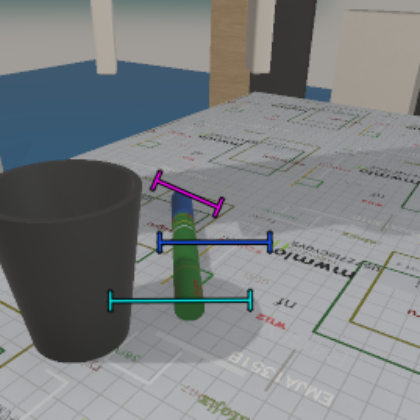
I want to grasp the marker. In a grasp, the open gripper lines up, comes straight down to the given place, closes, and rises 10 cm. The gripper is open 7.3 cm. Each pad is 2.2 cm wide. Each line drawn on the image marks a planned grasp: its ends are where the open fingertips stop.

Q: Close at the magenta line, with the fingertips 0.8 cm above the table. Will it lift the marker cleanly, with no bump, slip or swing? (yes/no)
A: no
